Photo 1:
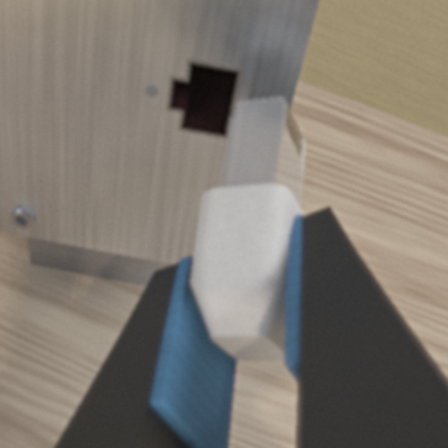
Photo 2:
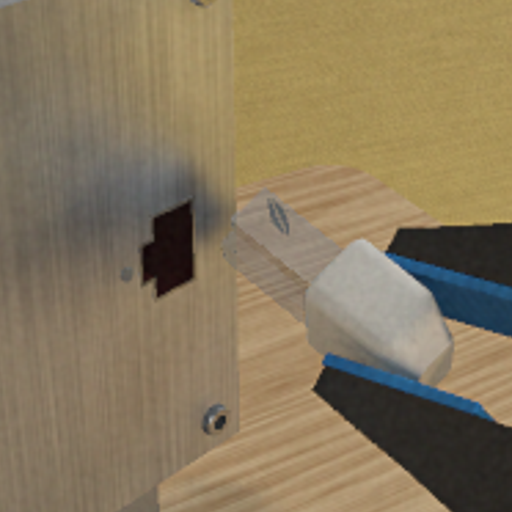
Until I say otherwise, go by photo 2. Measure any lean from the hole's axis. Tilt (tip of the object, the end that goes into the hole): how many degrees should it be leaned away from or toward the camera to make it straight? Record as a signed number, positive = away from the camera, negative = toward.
15.2°
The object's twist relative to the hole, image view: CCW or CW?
CCW
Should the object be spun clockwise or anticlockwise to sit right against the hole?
clockwise
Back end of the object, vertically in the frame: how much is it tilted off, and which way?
13.4°, down
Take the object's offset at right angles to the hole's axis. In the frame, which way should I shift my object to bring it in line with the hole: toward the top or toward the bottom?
bottom
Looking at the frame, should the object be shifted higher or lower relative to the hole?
Lower
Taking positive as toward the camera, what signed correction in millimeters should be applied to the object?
+6.3 mm
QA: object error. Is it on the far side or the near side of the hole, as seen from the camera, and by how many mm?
Far side, 6.3 mm
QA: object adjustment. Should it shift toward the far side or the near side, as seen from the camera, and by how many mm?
Near side, 6.3 mm
